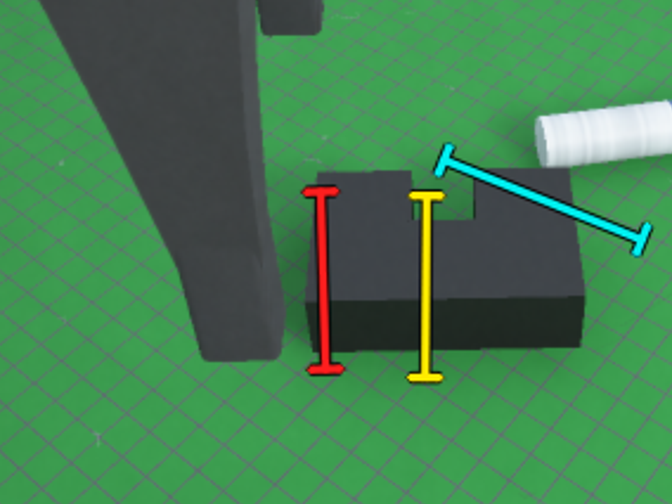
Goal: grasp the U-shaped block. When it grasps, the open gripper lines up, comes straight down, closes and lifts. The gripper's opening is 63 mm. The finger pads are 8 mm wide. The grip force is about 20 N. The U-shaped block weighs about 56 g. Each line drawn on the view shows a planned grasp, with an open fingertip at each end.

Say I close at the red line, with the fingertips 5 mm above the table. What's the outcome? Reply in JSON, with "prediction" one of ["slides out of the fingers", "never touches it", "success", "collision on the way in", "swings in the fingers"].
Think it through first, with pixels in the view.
Open fingertips: [320, 191] and [325, 369]
Way in: clear.
The fingers overlap it by 17 mm from their tips.
Width at the pads: 45 mm
Once gripped, the pads press on it head-on.
Weight: about 56 g
Center of mass: [444, 261], 34 mm horizontally from the middle of where it's gripped
The pads can hold that.
Answer: {"prediction": "success"}
